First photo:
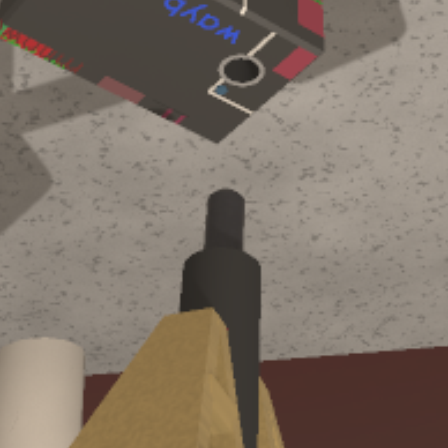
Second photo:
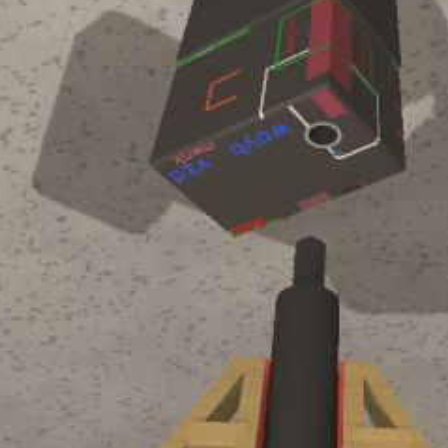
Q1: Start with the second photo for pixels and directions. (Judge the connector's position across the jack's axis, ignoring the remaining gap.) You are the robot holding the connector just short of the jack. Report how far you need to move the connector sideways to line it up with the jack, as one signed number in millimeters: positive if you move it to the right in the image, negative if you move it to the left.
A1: +1 mm
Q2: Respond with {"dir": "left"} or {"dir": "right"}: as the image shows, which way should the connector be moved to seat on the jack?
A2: {"dir": "right"}
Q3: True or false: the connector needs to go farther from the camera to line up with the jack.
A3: False
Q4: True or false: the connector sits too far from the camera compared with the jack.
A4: True
